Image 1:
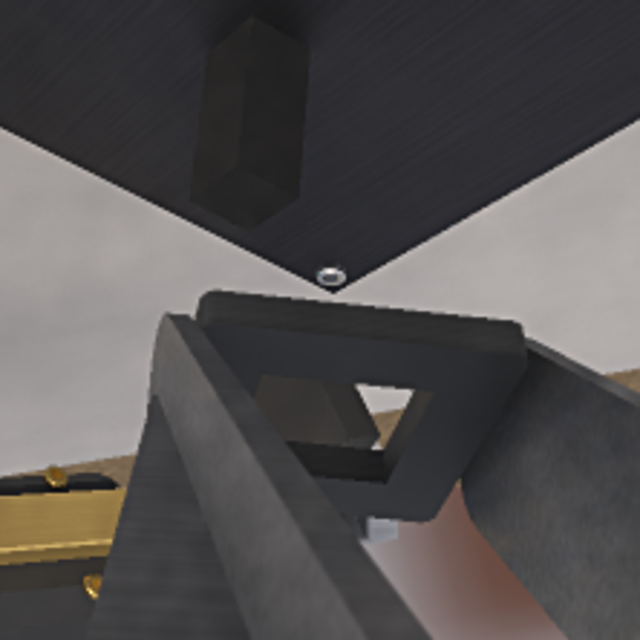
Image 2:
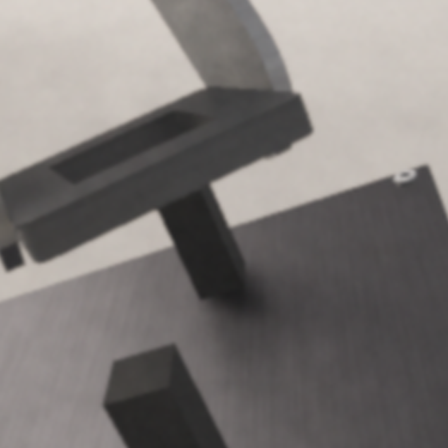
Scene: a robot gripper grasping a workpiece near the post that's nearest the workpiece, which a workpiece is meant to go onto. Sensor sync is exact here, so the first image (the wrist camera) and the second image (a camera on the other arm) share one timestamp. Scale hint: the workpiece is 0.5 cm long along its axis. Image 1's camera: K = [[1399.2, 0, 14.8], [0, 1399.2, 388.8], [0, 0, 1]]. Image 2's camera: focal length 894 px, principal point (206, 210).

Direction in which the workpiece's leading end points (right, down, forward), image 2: [0.36, 0.89, 0.27]
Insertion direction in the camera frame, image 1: [0.16, -0.87, 0.46]
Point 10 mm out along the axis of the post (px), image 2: (108, 315)
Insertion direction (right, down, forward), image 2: [0.37, 0.83, 0.42]
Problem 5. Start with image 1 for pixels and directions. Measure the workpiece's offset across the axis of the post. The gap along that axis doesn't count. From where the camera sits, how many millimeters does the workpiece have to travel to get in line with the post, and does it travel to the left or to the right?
11.4 mm, to the left
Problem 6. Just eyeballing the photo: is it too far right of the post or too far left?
It's too far right.
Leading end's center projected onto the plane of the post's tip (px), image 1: (336, 221)
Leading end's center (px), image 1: (325, 397)
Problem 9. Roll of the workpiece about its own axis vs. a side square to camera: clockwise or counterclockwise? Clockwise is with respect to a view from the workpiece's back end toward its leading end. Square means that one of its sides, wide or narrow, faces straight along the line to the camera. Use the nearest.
Clockwise
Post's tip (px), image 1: (243, 199)
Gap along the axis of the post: 24.9 mm
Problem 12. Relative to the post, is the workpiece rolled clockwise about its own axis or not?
No
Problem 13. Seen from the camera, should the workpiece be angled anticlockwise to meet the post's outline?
No
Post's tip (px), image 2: (139, 373)
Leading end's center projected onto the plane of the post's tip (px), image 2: (216, 332)
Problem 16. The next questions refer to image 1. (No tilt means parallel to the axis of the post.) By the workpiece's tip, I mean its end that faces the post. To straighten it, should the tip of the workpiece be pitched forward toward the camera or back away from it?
The tip should be pitched forward toward the camera.
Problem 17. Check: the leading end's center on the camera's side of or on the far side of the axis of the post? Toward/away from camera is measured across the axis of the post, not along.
Far side
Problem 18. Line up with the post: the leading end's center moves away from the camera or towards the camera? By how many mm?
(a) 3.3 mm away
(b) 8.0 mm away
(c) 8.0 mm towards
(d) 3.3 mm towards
d
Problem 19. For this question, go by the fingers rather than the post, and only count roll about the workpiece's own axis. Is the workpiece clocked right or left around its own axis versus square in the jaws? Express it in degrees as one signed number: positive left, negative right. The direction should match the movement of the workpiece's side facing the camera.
-1
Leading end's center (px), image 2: (143, 178)
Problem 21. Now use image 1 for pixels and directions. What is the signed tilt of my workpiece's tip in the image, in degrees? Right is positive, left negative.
-5°
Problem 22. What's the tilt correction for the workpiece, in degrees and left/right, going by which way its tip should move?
5° right
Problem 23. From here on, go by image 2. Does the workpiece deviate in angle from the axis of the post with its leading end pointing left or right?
Left
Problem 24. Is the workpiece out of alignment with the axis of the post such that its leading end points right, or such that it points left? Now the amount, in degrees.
3° left
